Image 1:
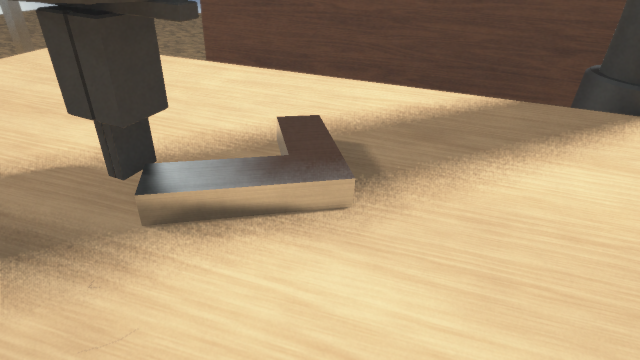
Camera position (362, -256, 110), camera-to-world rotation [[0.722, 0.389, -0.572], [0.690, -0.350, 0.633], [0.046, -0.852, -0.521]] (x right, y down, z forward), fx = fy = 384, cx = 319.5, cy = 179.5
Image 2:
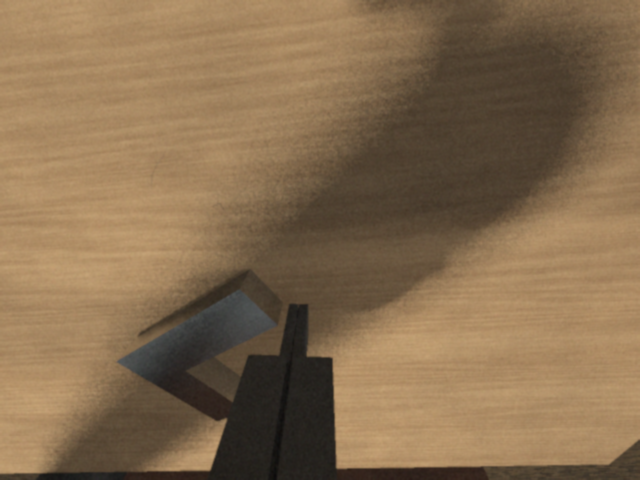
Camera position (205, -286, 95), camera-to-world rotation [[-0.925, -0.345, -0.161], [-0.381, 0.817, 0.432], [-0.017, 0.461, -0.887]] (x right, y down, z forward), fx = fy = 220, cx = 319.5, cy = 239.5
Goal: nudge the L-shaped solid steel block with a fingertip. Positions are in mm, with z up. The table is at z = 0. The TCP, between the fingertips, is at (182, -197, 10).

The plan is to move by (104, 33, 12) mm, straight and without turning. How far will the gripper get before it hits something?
About 6 mm

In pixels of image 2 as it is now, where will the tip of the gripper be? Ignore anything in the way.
(65, 321)

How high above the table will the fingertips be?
22 mm

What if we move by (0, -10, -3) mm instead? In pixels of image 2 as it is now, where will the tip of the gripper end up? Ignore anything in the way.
(306, 301)
